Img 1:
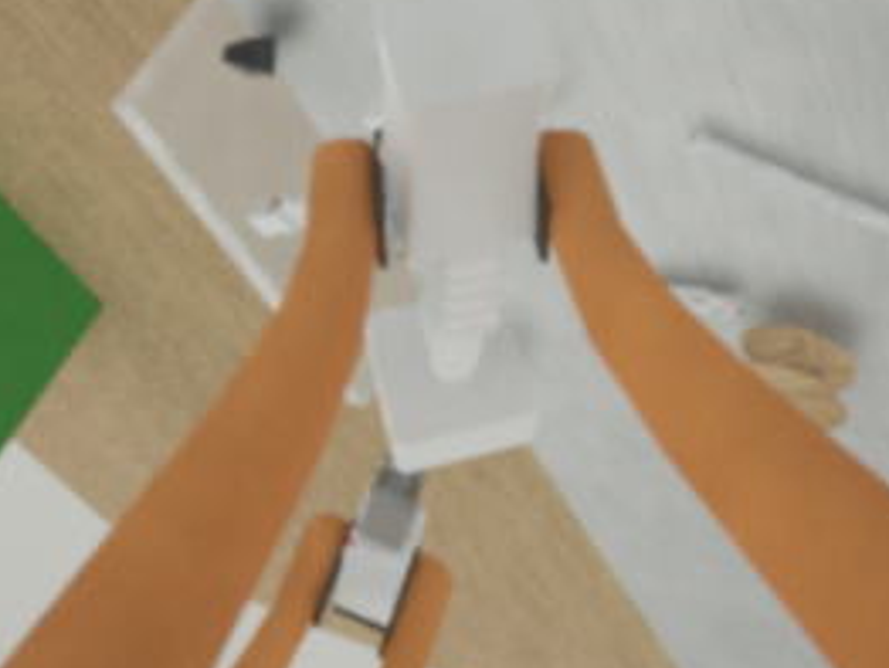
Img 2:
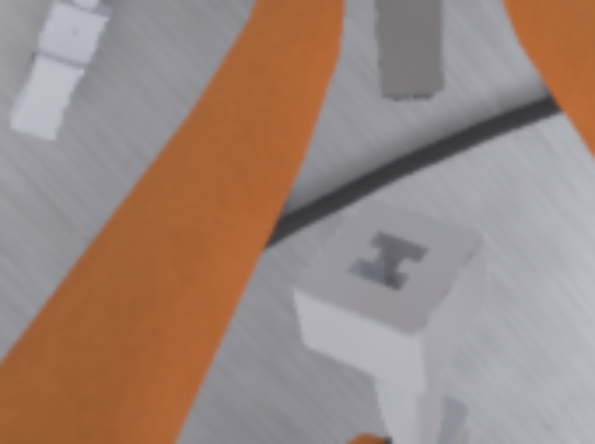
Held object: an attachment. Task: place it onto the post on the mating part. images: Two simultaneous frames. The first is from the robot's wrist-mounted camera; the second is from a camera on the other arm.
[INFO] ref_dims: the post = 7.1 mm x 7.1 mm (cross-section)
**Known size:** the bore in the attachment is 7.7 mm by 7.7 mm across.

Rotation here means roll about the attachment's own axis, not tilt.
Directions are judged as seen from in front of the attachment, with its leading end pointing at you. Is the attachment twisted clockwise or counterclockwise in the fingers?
clockwise
